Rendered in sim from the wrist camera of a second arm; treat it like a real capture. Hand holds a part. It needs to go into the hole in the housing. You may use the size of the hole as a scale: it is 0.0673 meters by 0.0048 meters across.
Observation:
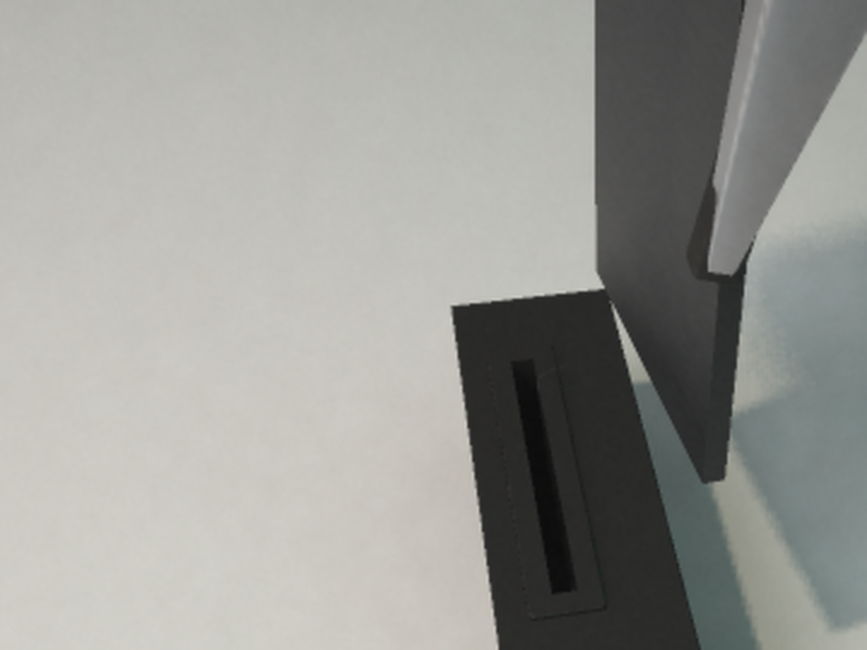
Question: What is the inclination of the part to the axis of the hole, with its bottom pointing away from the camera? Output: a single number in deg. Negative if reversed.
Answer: -1.5
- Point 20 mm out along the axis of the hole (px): (530, 387)

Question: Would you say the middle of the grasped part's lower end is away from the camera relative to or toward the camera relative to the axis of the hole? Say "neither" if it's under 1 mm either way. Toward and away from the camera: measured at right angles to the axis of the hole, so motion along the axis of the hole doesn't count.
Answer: Away

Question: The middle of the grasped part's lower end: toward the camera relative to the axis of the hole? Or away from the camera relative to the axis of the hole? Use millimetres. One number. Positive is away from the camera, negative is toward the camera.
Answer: 5

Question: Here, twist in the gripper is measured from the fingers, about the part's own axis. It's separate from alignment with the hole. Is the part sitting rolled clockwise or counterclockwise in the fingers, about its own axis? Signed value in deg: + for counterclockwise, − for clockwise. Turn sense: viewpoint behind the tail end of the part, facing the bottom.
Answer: 7.6
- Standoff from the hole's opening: 18 mm
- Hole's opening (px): (541, 467)
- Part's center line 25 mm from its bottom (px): (660, 250)

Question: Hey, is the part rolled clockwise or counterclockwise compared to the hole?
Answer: Counterclockwise

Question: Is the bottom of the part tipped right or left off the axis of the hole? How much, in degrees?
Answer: 3.8 deg left

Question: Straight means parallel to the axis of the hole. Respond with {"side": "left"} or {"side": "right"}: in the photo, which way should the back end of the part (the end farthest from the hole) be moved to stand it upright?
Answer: {"side": "left"}
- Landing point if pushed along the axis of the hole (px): (658, 441)
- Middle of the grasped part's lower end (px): (655, 368)
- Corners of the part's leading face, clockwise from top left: (595, 270), (615, 268), (725, 480), (702, 485)
